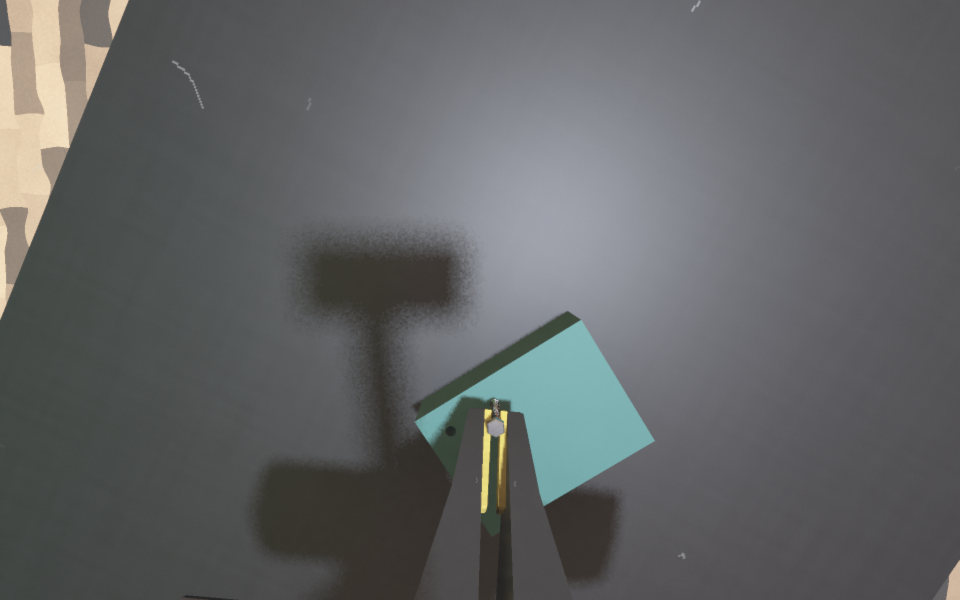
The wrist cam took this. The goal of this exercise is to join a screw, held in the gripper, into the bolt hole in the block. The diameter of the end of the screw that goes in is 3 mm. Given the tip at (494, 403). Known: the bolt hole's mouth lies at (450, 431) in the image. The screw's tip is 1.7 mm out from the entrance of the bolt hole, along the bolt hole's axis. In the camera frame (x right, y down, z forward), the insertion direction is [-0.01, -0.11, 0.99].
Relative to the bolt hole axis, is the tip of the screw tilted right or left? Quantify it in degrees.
right, 1 degree
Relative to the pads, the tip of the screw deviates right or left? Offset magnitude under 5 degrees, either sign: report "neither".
neither
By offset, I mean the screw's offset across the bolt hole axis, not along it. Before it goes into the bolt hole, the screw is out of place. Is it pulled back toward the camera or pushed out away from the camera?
Pulled back
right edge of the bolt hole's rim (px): (456, 431)
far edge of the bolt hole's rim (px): (450, 436)
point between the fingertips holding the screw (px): (495, 412)
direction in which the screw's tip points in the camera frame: [0.02, -0.13, 0.99]
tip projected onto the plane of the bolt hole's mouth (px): (494, 401)
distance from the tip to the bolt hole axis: 17 mm
